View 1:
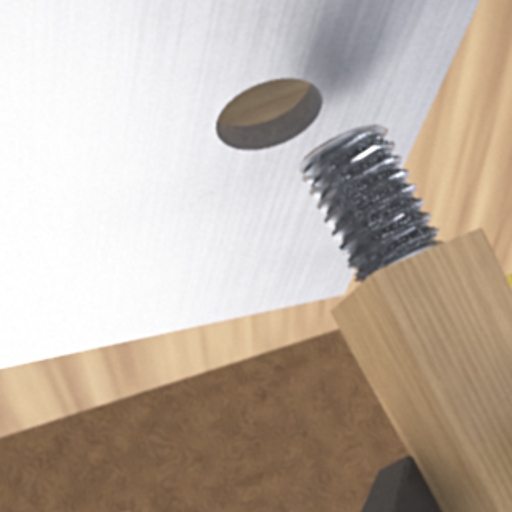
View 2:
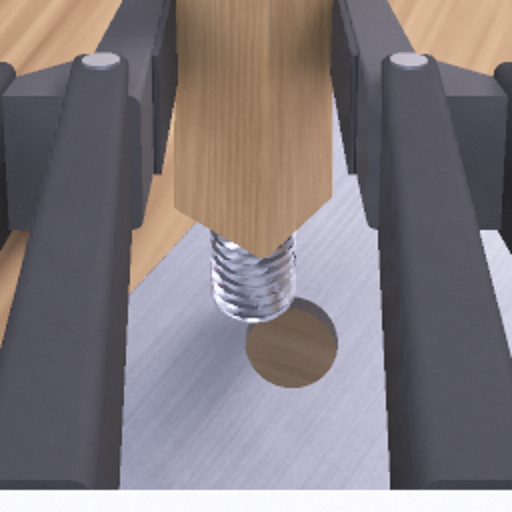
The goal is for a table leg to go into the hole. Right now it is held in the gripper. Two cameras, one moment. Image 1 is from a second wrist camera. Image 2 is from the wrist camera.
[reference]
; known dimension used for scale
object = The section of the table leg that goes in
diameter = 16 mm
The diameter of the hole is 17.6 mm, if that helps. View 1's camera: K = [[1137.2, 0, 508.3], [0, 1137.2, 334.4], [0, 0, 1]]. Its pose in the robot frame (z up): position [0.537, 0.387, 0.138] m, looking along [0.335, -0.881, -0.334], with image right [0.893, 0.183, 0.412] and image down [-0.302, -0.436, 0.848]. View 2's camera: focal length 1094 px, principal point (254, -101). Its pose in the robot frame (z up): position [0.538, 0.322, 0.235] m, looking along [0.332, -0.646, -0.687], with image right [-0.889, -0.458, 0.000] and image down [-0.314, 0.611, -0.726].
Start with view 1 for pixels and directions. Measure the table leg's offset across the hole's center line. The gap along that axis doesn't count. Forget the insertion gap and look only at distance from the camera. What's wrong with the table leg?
Too far from the camera.

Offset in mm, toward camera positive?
-4.2 mm

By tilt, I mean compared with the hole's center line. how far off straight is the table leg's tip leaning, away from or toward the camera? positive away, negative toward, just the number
-17.1°

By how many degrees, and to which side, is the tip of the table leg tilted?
3.2° to the left

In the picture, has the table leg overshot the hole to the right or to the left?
It has overshot to the right.
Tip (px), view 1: (341, 147)
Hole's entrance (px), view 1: (269, 115)
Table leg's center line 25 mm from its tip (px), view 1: (413, 285)
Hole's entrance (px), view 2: (291, 341)
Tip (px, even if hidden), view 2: (253, 292)
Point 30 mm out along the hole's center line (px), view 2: (295, 261)
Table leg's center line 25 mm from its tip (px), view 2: (253, 187)
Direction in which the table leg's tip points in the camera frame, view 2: [-0.01, 0.90, 0.44]
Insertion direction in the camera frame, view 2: [0.00, 0.73, 0.69]
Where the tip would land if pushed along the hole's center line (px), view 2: (253, 311)
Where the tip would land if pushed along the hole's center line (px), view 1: (323, 109)
